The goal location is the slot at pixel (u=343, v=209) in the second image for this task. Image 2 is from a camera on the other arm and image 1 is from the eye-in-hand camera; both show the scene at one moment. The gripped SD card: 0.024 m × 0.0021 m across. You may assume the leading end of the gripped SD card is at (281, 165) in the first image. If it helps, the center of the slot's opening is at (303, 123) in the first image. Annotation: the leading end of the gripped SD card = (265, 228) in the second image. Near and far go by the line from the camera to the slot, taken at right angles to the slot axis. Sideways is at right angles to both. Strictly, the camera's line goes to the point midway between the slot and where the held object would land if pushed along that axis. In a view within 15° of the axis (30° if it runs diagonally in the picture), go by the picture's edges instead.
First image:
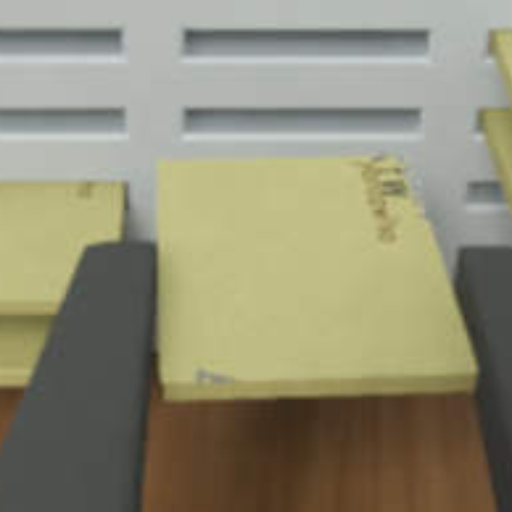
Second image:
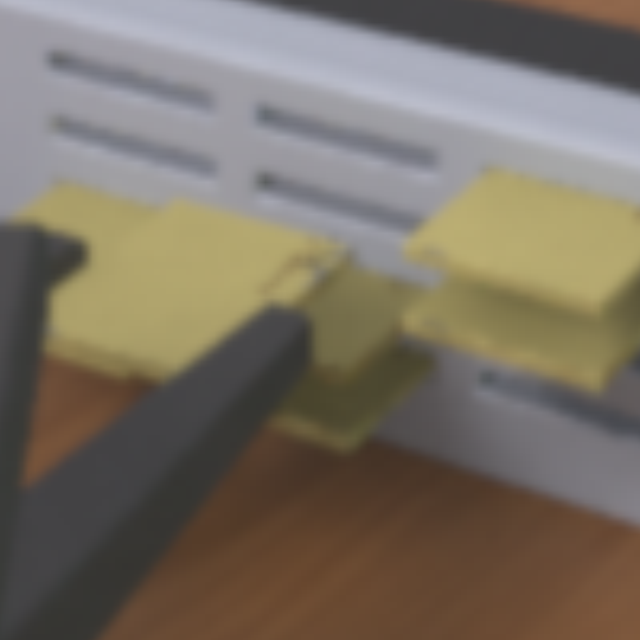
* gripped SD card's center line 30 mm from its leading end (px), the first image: (317, 369)
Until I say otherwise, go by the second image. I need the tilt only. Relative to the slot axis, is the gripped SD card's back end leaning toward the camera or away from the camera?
toward
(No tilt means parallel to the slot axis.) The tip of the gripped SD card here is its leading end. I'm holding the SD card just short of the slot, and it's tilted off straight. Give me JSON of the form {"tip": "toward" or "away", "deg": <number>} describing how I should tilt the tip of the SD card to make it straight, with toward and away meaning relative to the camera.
{"tip": "toward", "deg": 2}
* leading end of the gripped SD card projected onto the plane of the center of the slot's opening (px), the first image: (275, 102)
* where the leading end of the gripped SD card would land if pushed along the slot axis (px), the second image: (321, 184)
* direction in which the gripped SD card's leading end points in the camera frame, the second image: [0.47, -0.38, 0.80]
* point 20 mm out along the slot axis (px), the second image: (252, 283)
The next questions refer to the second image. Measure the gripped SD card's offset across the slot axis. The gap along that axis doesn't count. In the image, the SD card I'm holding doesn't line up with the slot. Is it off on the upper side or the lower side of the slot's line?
upper
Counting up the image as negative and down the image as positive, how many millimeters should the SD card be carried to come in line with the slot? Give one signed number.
+3.9 mm
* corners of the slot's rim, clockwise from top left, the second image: (255, 173), (434, 223), (434, 246), (256, 195)
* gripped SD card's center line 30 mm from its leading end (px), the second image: (120, 348)
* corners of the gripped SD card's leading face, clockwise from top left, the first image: (156, 158), (406, 154), (404, 172), (156, 177)
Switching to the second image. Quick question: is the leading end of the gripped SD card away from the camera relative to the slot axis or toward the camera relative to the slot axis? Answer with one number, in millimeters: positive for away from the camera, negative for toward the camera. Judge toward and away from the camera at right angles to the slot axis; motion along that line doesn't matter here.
0.3
